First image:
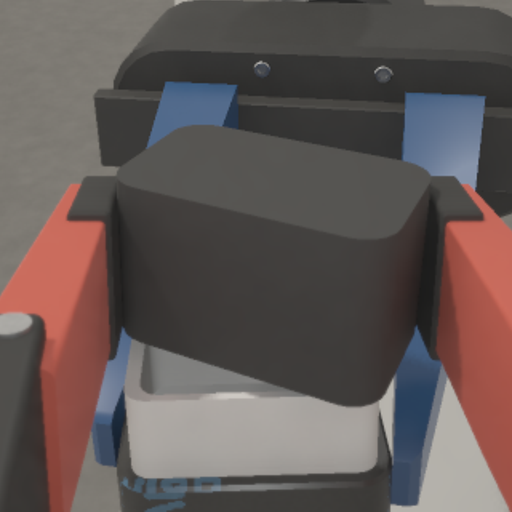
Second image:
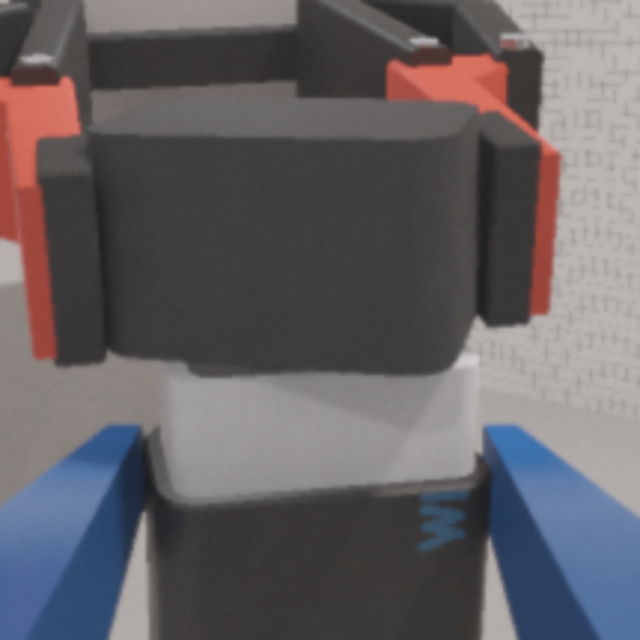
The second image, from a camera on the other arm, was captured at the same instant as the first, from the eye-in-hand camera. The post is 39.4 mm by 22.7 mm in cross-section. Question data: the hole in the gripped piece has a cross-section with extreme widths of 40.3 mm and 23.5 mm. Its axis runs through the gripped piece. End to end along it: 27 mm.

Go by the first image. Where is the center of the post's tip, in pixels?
(250, 351)
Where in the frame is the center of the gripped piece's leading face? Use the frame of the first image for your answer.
(268, 325)
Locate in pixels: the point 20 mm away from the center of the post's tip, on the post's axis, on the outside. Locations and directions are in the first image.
(246, 243)
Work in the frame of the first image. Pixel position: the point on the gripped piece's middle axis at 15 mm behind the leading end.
(271, 245)
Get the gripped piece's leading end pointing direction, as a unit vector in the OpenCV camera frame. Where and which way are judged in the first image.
[-0.01, 0.93, 0.38]
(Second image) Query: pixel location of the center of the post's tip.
(315, 344)
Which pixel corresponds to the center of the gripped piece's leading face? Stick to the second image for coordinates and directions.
(294, 330)
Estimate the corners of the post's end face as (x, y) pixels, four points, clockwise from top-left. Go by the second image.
(156, 325), (434, 311), (487, 365), (172, 384)
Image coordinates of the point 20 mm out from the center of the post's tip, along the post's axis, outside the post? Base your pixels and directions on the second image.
(317, 194)
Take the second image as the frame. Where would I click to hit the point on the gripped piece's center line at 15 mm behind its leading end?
(290, 216)
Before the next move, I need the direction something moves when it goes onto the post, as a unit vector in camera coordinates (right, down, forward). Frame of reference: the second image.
[-0.01, 0.95, 0.30]
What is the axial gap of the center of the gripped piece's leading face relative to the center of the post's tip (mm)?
3.0
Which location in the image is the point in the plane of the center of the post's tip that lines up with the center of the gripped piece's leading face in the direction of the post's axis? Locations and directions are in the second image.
(294, 353)
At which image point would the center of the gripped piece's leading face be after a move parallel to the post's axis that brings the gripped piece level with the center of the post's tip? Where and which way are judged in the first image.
(269, 340)
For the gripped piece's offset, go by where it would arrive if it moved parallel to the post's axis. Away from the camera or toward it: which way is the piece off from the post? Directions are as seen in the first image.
away
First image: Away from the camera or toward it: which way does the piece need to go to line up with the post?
toward
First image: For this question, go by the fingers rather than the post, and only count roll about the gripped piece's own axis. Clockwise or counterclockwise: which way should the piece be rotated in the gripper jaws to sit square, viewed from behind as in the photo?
Counterclockwise
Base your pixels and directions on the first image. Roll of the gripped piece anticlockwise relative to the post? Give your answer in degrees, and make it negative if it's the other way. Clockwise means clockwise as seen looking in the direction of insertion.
-26
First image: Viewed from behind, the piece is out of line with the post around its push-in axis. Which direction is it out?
Clockwise
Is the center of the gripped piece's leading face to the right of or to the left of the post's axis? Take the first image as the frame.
Right
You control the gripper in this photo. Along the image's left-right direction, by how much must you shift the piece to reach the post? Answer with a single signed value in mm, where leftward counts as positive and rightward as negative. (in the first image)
+3.2 mm
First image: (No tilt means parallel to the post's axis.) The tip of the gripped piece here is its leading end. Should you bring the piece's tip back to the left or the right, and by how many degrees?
The right, 2°
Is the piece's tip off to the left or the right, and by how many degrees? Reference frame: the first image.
The left, 2°
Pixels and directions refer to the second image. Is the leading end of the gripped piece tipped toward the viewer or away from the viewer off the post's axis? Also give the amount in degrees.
0°
